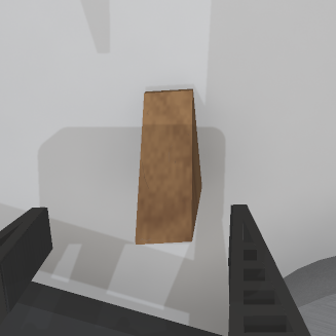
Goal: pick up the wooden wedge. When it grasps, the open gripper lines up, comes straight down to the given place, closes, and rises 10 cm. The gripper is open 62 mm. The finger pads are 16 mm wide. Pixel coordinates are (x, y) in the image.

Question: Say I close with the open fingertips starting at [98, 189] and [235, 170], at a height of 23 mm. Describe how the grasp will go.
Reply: It's held firmly, and lifts cleanly.
